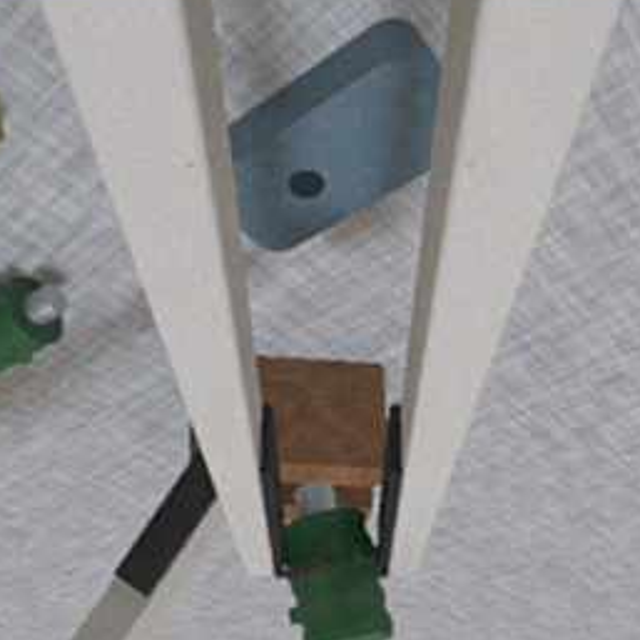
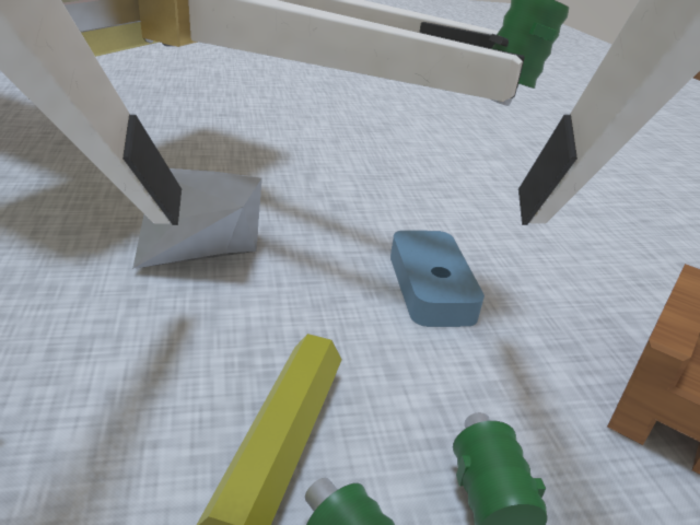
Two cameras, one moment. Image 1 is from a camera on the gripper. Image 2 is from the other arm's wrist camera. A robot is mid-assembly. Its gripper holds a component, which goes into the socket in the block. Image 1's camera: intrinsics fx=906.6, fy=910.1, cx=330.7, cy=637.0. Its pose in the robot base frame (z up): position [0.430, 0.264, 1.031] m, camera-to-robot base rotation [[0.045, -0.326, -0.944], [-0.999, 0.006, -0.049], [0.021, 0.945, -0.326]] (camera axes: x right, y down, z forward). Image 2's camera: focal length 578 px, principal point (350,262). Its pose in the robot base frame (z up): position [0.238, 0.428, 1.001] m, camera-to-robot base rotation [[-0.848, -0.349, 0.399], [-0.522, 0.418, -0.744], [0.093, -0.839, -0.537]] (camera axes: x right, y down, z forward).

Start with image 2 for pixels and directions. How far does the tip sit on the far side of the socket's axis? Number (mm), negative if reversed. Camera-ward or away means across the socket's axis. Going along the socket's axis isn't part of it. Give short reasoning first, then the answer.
Image 2: tip at (498,102), socket at (440,272)
Image 1: tip at (312,488), socket at (306,184)
Let g be the gap along the axis, d the offset away from image 2's camera, and s the offset to the right in image 2
s ≈ 6.0 mm
In image 2 it looks 52.5 mm out along the axis: 0.85 g + 0.53 d - 0.01 s = 52.5
In image 1 it looks 0.2 mm across the axis (right is positive): 0.97 d + 0.25 s = 0.2
Solving: g = 62.7 mm, d = -1.3 mm
Final answer: -1.3
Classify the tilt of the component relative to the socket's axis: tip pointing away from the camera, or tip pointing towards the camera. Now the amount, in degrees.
Towards, 10 degrees
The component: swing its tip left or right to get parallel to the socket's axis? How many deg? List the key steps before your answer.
Tip at (498,102)
20 mm back along its center line: (528,32)
If it were straight, that would be at (515,30)
The difference has a component of 13.8 px right
At about 3.68 px/mm, that's 13.8 / 3.68 = 3.8 mm
Its rear end leans asin(3.8 / 20) = 11° that way, so its tip points left
Final answer: Right, 11 degrees
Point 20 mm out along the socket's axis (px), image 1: (308,268)
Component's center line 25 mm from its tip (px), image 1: (345,622)
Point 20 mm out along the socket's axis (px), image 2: (451,223)
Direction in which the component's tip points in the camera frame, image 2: [-0.31, 0.86, 0.41]
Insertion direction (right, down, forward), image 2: [-0.09, 0.84, 0.54]
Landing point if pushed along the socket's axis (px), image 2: (457,277)
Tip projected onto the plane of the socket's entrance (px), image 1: (308,209)
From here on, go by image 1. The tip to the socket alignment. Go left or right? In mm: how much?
Left, 0.2 mm
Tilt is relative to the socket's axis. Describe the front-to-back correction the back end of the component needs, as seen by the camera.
Leaning toward the camera
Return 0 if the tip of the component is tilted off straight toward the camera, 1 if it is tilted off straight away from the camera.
0
